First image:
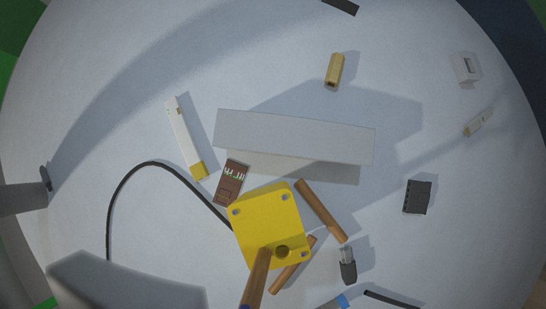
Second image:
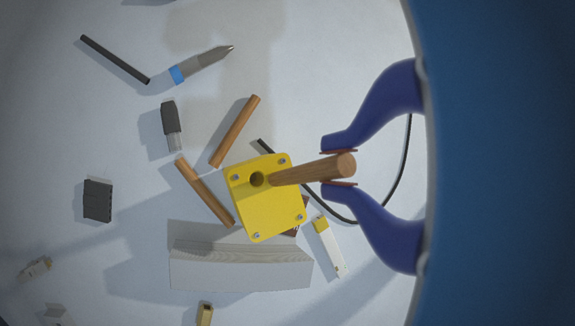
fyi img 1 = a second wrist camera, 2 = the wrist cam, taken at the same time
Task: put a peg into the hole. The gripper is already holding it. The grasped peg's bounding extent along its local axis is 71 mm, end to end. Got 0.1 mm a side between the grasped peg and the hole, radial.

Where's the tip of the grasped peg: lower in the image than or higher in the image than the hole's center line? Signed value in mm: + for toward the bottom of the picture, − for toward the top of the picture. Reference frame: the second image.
-3.4
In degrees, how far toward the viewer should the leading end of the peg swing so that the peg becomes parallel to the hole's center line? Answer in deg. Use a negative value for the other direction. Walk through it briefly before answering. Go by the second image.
Leading end at x=274, y=179
50 mm back along its center line: x=316, y=171
If it were straight, that would be at x=308, y=188
The difference has a component of 3.0 px away from the viewer
At about 1.98 px/mm, that's 3.0 / 1.98 = 1.5 mm
Its back end leans asin(1.5 / 50) = 2° that way, so its leading end points toward the viewer
Final answer: -2
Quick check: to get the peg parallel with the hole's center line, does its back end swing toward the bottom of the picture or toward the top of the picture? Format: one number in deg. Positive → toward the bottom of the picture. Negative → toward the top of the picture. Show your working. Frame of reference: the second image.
Leading end at x=274, y=179
50 mm back along its center line: x=316, y=171
If it were straight, that would be at x=308, y=188
The difference has a component of 19.1 px toward the top of the picture
At about 2.24 px/mm, that's 19.1 / 2.24 = 8.5 mm
Its back end leans asin(8.5 / 50) = 10° that way, so its leading end points toward the bottom of the picture
Final answer: 10
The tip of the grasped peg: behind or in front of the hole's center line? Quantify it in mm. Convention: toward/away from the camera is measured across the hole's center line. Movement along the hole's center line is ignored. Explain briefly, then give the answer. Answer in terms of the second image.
The second image: leading end at x=274, y=179, hole at x=257, y=179
The first image: leading end at x=264, y=252, hole at x=282, y=252
Let g be the gap along the axis, d the offset away from the second image's camera, and s the offset downward in the second image
s ≈ -3.4 mm
In the second image it looks 10.9 mm out along the axis: 0.23 g + 0.97 d + 0.05 s = 10.9
In the first image it looks 0.2 mm out along the axis: 0.43 g - 0.31 d - 0.85 s = 0.2
Solving: g = 1.7 mm, d = 11.0 mm
Final answer: behind, 11.0 mm
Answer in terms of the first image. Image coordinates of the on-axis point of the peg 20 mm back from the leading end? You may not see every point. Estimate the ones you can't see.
x=259, y=271
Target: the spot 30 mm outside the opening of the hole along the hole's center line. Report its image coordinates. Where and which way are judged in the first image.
x=282, y=275
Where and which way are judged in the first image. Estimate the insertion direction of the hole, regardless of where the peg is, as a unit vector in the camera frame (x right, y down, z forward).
[0.03, 0.03, 1.00]
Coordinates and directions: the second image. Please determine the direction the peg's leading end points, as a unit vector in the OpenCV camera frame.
[-0.43, 0.14, 0.89]
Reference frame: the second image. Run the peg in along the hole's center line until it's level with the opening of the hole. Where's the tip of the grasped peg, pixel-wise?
x=274, y=179
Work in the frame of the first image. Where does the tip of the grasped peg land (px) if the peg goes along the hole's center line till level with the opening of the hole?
x=265, y=251
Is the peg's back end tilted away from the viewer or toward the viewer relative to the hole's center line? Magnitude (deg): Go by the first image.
away, 9°
